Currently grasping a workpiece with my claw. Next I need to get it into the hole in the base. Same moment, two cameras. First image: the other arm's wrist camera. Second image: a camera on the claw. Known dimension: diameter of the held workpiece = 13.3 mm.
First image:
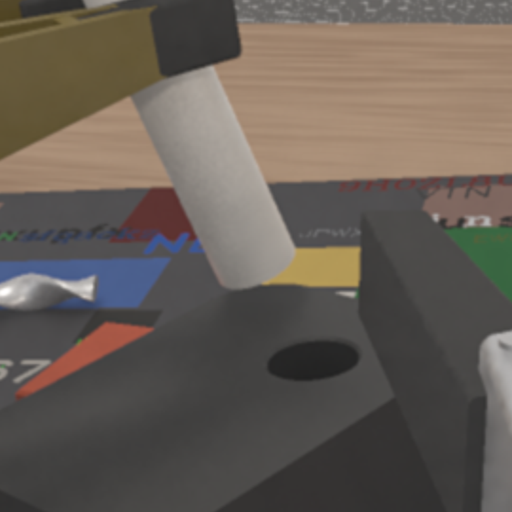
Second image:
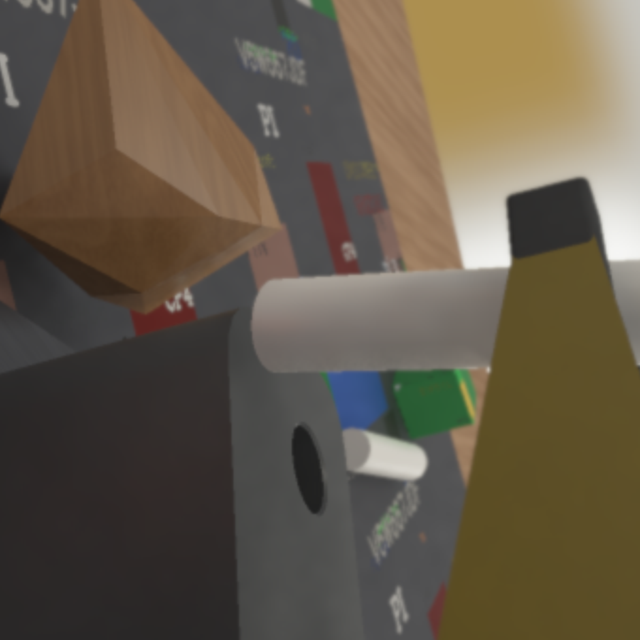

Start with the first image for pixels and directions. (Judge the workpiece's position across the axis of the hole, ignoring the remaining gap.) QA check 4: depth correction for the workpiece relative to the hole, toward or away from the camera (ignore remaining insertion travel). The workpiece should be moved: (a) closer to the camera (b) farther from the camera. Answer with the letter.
a

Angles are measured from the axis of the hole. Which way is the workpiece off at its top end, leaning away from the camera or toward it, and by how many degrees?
Toward the camera, 7.0°

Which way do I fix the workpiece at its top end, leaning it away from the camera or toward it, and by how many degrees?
Away from the camera, 7.0°

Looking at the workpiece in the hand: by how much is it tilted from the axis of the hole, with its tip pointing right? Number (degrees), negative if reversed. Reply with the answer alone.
15.3

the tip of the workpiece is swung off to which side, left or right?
right

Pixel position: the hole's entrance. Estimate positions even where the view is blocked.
(312, 357)

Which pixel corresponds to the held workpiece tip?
(256, 264)

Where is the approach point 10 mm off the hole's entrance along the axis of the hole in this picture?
(305, 295)

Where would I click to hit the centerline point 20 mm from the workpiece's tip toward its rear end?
(208, 160)

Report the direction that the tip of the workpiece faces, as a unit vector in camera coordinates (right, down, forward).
[0.40, 0.81, 0.43]

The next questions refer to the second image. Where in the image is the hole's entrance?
(310, 468)

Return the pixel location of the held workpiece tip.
(276, 325)

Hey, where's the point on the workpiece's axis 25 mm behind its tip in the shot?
(435, 319)

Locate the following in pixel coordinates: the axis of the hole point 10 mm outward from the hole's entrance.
(370, 453)

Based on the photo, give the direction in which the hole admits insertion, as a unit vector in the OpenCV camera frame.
[-0.95, 0.28, 0.16]

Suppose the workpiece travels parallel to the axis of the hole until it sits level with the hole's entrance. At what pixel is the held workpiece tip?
(243, 334)

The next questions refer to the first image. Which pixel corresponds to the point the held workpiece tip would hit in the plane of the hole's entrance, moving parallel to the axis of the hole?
(260, 293)

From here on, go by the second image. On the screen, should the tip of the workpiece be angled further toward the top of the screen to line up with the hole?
No
